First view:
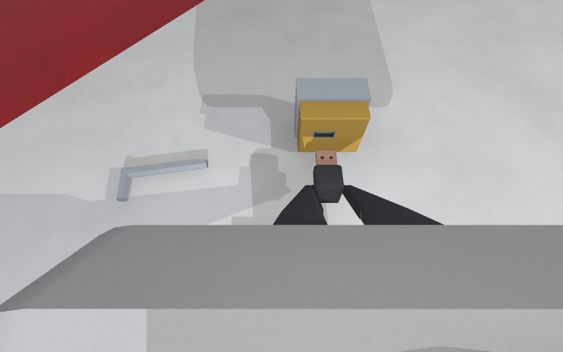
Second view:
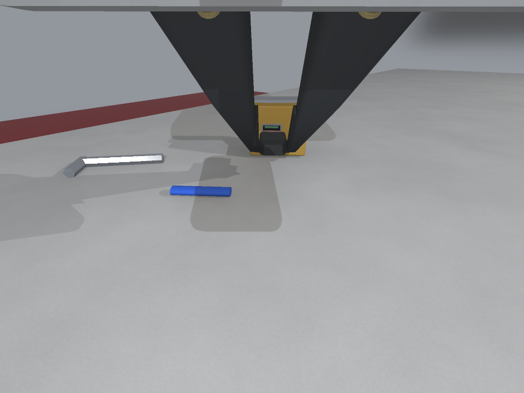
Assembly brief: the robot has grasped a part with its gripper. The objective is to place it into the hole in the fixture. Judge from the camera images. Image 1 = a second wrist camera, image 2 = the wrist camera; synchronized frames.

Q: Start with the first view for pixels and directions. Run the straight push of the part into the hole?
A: Yes. It's lined up and straight, so push it straight in.
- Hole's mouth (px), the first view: [324, 134]
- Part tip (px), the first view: [325, 151]
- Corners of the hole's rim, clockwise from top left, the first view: [314, 132], [334, 132], [333, 137], [314, 137]
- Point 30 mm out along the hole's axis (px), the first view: [327, 176]
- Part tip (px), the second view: [272, 133]
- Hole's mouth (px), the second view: [271, 128]
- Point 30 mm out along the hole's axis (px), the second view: [272, 141]
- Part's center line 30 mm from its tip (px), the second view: [273, 148]
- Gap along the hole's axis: 1.28 cm
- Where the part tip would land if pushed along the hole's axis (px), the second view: [271, 128]
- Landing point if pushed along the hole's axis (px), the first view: [324, 134]
